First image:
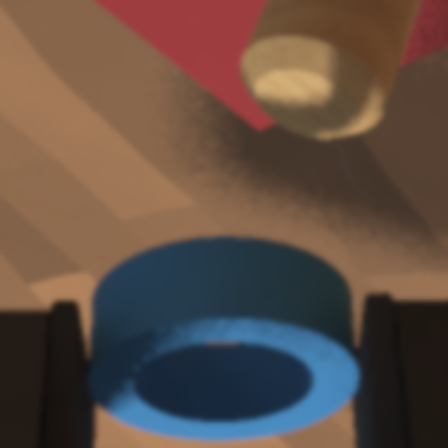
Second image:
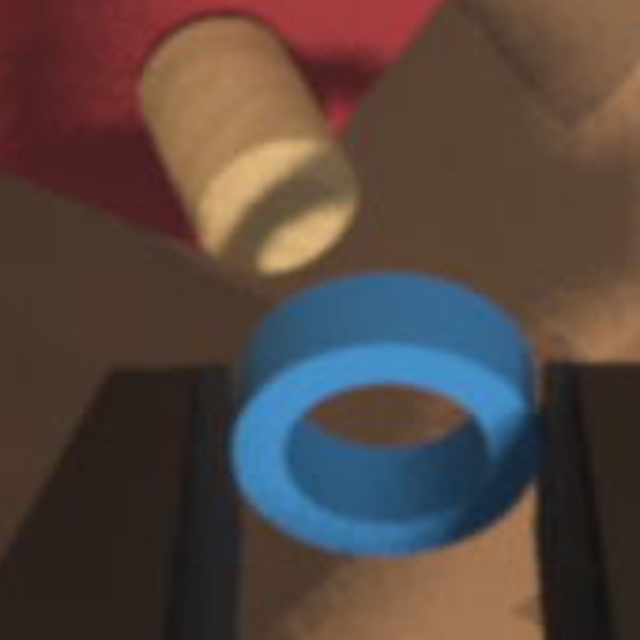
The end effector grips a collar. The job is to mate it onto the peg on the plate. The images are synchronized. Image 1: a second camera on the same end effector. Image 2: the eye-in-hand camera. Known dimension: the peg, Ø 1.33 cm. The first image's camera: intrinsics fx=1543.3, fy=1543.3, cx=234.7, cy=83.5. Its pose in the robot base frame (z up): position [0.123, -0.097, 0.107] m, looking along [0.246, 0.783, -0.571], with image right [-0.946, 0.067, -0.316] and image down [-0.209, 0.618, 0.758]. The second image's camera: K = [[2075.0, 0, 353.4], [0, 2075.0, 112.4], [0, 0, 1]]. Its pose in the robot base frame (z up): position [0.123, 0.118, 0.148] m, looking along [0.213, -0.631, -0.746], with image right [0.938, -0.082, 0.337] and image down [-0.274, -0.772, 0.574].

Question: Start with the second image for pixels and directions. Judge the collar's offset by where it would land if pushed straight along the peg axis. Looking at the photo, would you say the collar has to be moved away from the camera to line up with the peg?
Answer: Yes

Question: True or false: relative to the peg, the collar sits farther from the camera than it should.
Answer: False

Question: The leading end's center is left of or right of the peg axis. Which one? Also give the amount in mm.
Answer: 1.3 mm right

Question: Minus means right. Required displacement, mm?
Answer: 1.3 mm

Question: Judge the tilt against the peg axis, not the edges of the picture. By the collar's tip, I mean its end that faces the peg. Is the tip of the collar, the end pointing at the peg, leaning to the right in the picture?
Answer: Yes

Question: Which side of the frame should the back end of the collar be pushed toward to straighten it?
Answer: Right

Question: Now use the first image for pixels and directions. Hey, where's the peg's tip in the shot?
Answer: [305, 104]

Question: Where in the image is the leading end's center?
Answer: [221, 302]

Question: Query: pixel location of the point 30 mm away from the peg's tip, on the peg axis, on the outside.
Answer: [190, 407]

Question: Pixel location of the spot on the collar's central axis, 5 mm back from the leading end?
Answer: [223, 358]

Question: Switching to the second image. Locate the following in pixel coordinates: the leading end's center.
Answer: [385, 379]

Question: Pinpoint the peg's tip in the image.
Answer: [286, 224]

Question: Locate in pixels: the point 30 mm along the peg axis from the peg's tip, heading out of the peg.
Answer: [425, 497]

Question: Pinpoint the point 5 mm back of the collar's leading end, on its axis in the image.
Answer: [386, 431]

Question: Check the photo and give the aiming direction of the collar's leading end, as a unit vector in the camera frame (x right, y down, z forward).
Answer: [0.00, -0.62, 0.79]

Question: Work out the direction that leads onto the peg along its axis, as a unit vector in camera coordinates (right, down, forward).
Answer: [-0.34, -0.57, 0.75]

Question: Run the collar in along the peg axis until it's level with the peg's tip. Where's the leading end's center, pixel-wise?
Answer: [296, 208]

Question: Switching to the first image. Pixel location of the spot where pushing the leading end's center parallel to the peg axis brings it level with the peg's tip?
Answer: [295, 111]
